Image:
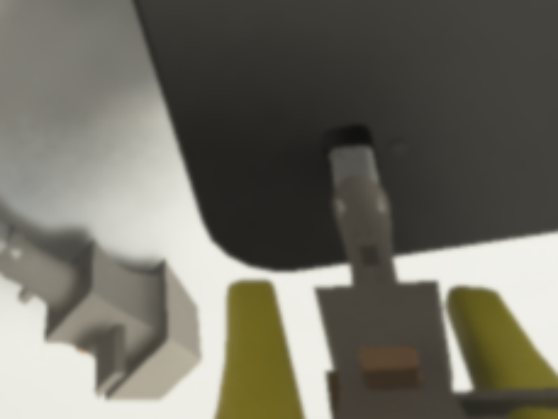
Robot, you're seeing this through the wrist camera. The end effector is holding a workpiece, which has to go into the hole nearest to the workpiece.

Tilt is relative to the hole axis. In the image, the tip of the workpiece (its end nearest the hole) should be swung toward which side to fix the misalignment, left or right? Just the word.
left
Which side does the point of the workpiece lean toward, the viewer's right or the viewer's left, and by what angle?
The viewer's right, 5°
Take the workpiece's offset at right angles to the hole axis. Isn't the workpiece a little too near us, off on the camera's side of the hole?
No
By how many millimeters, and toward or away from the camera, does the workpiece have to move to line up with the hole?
1.3 mm toward the camera.
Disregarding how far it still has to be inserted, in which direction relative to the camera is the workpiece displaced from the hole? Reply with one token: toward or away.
away
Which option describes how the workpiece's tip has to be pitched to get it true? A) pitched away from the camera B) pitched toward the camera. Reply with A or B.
A
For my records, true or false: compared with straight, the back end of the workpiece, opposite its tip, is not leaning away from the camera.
False
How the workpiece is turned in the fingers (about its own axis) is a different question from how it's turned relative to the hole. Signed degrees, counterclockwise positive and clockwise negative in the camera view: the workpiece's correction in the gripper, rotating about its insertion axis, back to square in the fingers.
-15°
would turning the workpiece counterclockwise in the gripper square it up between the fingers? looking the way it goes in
no
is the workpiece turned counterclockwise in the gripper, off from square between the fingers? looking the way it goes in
yes
